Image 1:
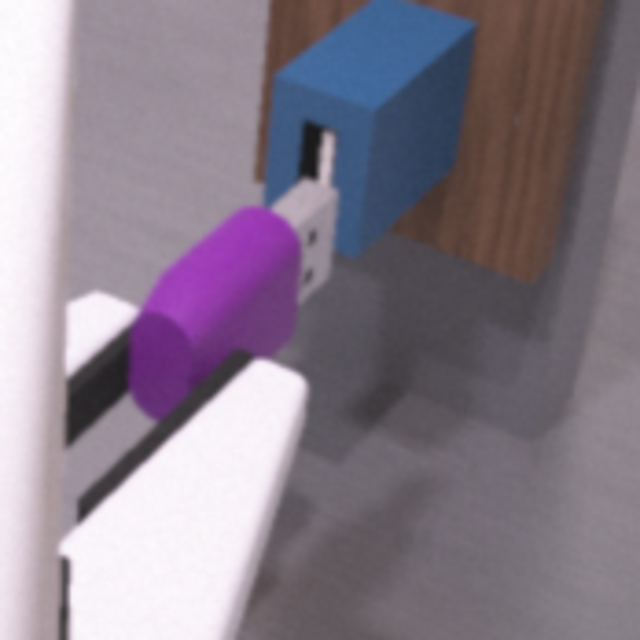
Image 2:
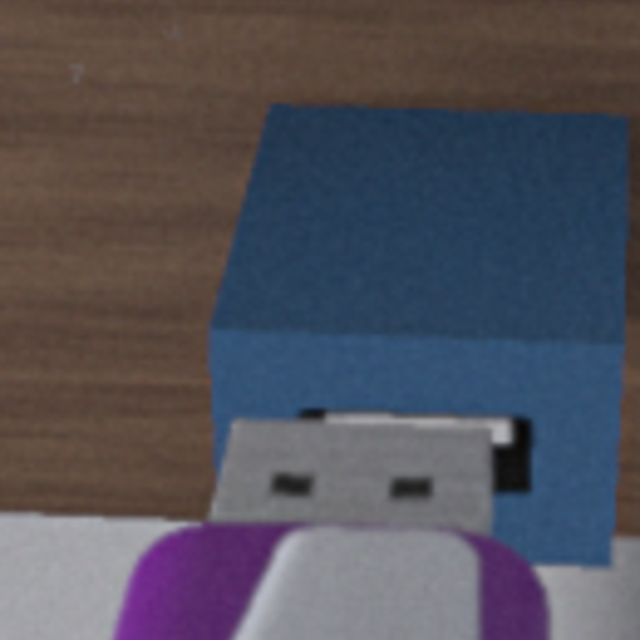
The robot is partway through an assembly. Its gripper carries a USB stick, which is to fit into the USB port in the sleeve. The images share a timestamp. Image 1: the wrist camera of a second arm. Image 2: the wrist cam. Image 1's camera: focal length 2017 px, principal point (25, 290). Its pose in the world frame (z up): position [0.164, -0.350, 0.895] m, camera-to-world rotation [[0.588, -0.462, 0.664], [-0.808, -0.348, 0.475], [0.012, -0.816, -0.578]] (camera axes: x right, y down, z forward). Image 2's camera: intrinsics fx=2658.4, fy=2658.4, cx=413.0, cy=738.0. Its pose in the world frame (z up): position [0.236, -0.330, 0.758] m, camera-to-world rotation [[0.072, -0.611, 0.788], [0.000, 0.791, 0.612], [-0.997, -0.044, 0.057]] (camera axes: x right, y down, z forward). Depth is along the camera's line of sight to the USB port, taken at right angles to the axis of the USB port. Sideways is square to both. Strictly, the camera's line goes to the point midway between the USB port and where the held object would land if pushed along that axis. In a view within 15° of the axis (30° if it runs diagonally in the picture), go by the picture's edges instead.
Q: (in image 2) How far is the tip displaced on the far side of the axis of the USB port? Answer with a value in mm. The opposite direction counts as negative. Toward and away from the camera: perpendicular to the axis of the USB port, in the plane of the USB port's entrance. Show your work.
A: Image 2: tip at (363, 462), USB port at (415, 452)
Image 1: tip at (317, 227), USB port at (315, 168)
Let g be the gap along the axis, d the offset away from image 2's camera, and s the offset to the right in image 2
s ≈ -2.4 mm
In image 2 it looks 0.8 mm out along the axis: 0.53 g + 0.85 d + 0.01 s = 0.8
In image 1 it looks 5.3 mm across the axis (down is positive): -0.88 d + 0.47 s = 5.3
Solving: g = 13.3 mm, d = -7.3 mm
Answer: -7.3

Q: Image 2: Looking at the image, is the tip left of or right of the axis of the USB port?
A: Left
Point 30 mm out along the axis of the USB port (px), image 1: (183, 281)
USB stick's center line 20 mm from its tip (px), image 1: (226, 309)
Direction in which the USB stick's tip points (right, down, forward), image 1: [0.59, -0.46, 0.66]
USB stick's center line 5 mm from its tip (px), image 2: (354, 521)
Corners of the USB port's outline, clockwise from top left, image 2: (297, 408), (533, 417), (531, 495), (299, 486)
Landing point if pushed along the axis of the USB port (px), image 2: (386, 322)
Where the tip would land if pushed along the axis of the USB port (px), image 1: (372, 178)
